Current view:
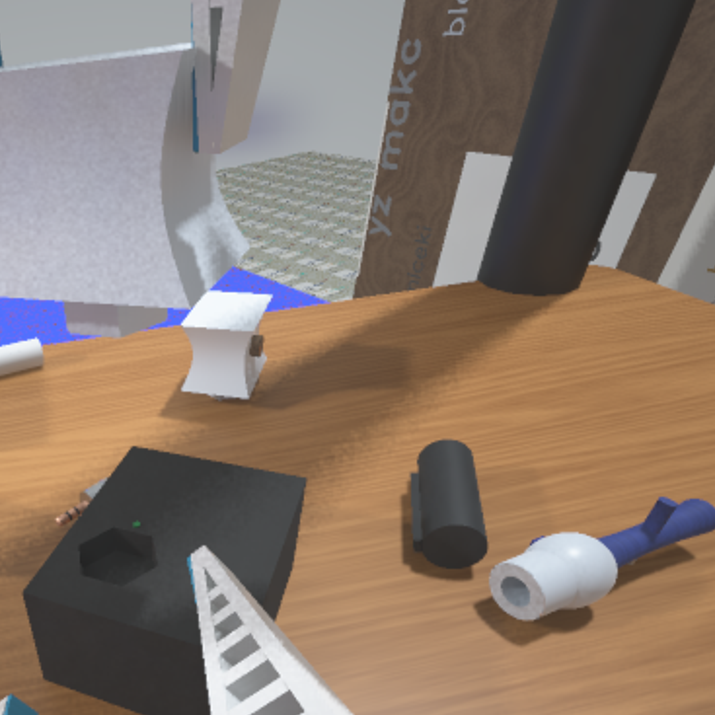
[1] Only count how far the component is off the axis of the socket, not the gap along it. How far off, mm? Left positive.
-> -4 mm

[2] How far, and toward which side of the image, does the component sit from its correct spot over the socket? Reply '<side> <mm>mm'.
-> right 4mm

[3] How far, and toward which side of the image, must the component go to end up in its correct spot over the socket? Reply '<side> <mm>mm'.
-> left 4mm

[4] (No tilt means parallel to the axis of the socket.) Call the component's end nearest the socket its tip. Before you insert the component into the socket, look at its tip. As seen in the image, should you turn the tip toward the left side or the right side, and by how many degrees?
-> The left side, 1.9 degrees

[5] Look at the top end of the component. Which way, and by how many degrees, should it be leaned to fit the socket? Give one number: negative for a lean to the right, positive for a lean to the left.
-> -1.9°

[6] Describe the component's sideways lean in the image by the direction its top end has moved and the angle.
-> Left, 1.9°

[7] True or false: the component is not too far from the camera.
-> True

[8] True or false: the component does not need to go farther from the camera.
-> False
